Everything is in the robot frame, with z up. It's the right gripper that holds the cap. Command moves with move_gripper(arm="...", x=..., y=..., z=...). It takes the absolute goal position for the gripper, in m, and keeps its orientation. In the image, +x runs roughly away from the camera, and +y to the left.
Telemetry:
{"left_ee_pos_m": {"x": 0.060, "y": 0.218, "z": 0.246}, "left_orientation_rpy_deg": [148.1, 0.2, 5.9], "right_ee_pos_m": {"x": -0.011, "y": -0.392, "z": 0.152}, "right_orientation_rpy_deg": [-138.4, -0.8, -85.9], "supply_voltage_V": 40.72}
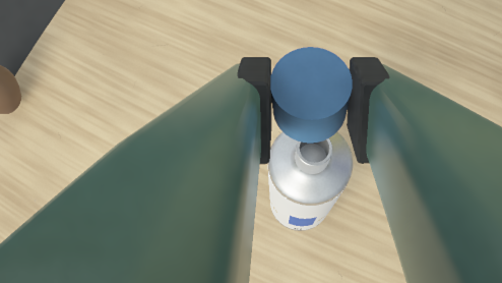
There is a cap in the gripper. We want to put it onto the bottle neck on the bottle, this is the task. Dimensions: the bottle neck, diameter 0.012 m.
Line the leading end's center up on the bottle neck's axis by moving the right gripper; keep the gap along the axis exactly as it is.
move_gripper(arm="right", x=-0.008, y=-0.396, z=0.152)
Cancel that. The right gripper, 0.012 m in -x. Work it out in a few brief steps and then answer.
Now at {"x": -0.011, "y": -0.392, "z": 0.152}
Move by {"x": -0.012, "y": 0.000, "z": 0.000}
x: -0.011 - 0.012 = -0.023
y: -0.392 + 0.000 = -0.392
z: 0.152 + 0.000 = 0.152
Final answer: move_gripper(arm="right", x=-0.023, y=-0.392, z=0.152)
